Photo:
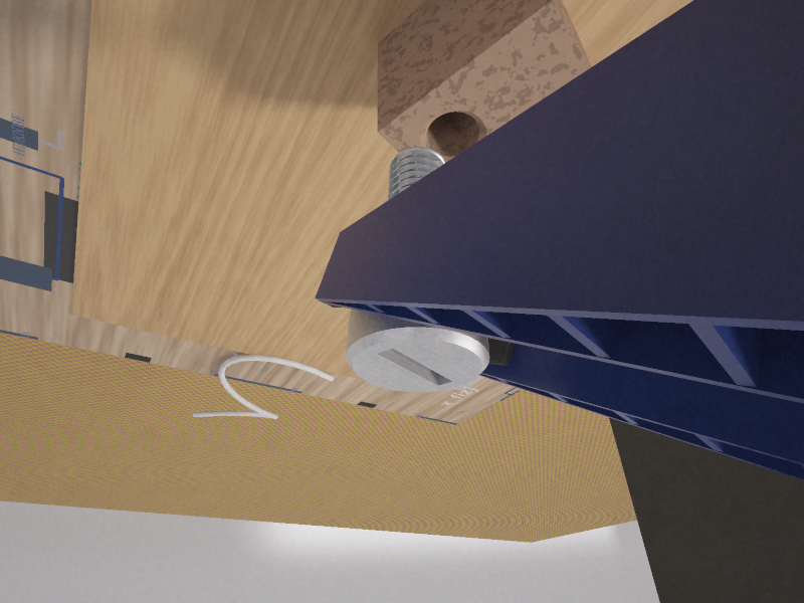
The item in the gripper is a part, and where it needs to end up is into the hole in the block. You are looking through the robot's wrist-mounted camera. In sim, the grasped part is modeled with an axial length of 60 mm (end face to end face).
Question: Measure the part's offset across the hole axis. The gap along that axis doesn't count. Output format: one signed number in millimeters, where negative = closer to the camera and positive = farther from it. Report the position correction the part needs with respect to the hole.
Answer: 6.5
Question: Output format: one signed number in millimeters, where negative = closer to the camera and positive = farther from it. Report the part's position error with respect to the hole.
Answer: -6.5
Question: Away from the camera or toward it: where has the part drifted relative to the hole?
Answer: Toward it
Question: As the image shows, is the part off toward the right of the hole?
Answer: No
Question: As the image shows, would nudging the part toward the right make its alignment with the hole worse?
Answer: No
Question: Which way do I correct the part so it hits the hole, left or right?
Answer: right
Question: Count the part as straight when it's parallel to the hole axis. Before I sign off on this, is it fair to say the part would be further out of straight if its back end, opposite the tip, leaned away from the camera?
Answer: Yes
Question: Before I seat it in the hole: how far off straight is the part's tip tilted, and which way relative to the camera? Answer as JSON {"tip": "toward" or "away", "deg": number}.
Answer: {"tip": "toward", "deg": 2}
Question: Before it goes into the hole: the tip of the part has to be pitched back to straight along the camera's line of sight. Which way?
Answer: Away from the lens
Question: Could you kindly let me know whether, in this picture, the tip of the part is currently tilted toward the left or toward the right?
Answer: The tip is tilted toward the right.
